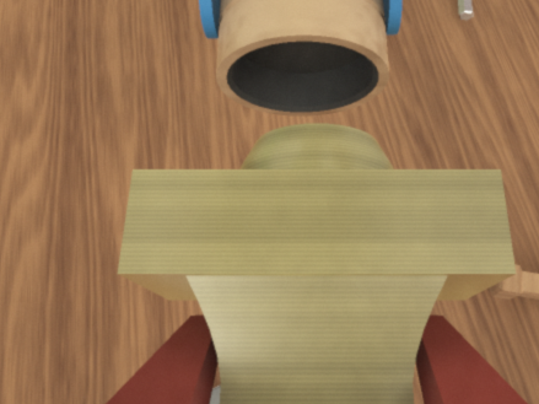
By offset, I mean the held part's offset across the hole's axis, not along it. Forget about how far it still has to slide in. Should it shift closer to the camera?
No
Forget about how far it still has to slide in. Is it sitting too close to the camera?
Yes
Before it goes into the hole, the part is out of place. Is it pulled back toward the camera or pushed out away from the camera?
Pulled back
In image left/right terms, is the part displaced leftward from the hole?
No
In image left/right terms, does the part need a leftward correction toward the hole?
Yes
